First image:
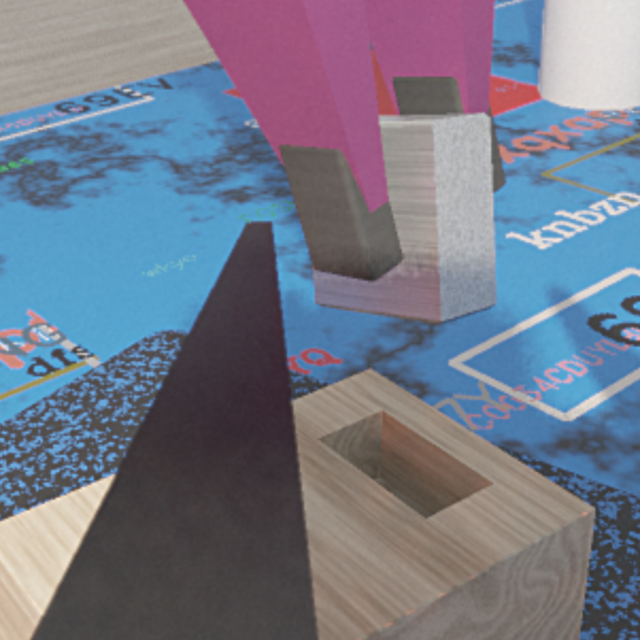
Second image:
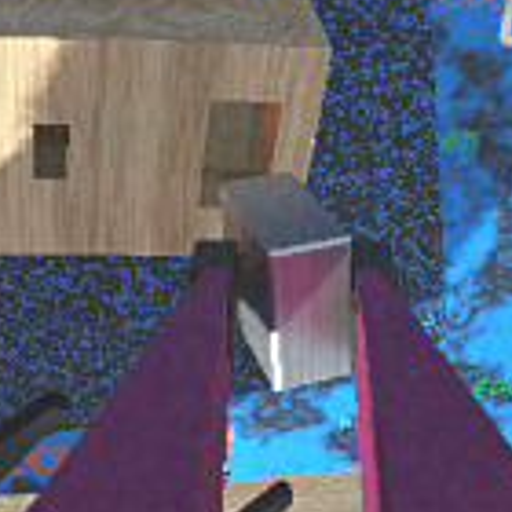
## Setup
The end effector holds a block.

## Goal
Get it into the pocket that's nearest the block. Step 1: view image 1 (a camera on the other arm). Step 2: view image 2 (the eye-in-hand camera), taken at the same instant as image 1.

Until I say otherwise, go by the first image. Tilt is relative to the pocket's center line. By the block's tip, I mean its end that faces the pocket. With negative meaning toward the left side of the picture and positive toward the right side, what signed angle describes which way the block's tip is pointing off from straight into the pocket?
+5°

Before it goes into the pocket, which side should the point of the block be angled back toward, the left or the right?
It should be angled back toward the left.

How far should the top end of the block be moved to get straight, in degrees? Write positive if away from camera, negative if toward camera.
-15°

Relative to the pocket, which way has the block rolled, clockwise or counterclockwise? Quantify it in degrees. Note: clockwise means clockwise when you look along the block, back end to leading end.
counterclockwise, 8°
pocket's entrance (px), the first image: [402, 460]
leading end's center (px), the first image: [403, 307]
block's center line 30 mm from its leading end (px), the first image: [394, 133]
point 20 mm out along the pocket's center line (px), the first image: [405, 366]
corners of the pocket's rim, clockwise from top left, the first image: [317, 438], [382, 410], [494, 483], [425, 518]
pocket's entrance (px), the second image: [238, 157]
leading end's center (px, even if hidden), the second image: [258, 239]
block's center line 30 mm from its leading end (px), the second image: [308, 311]
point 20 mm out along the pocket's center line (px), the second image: [250, 209]
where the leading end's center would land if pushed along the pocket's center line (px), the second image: [239, 153]
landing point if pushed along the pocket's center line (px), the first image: [398, 457]
